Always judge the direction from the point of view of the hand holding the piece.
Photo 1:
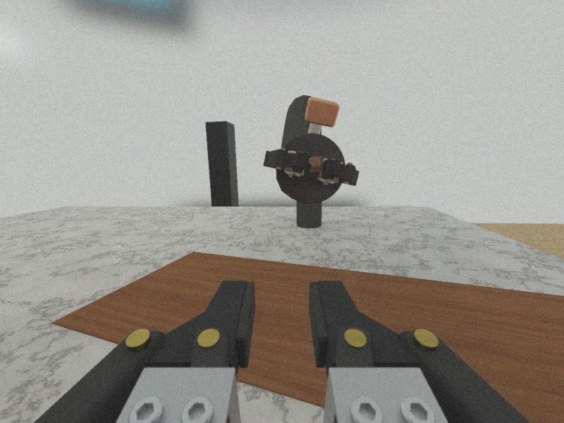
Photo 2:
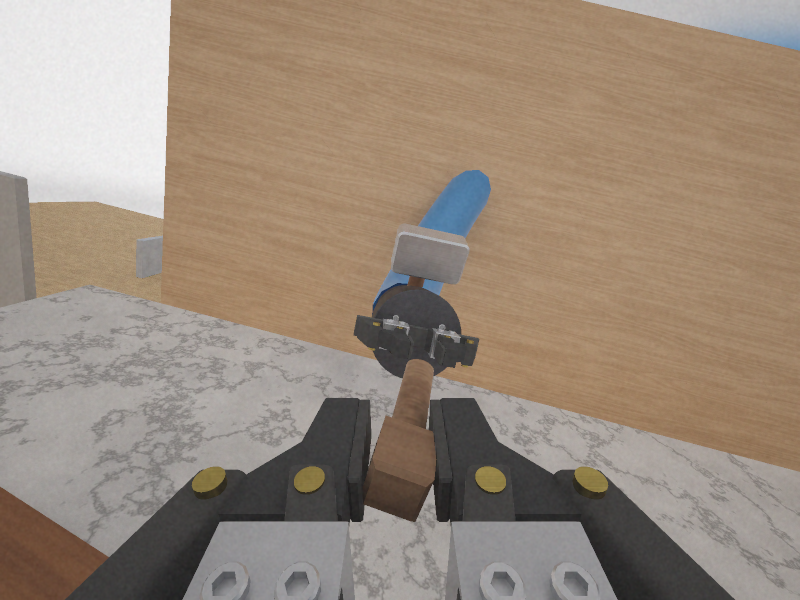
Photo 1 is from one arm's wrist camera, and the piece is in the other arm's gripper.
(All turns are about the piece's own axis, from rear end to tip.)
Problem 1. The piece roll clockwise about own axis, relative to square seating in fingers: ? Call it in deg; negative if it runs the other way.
16

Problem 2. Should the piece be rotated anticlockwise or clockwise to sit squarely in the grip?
Anticlockwise
